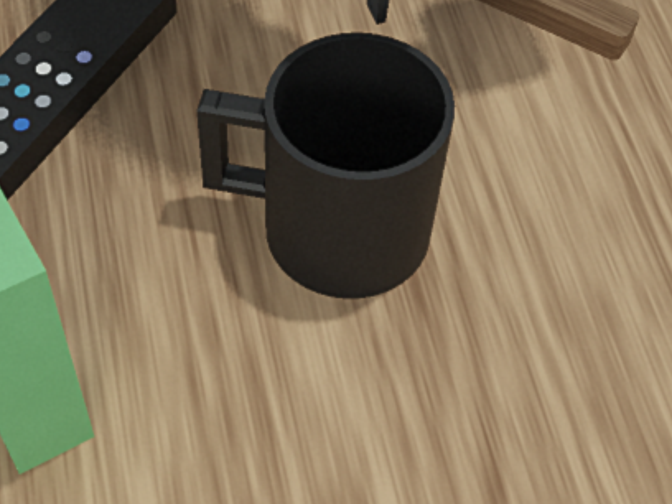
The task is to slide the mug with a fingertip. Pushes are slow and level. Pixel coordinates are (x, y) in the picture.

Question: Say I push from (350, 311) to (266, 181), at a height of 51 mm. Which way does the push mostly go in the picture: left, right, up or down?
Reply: up

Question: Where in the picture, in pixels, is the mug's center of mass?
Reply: (338, 176)

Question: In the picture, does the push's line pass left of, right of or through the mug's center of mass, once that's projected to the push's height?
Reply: Left of it

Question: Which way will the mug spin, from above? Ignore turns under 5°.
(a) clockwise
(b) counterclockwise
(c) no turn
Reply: a
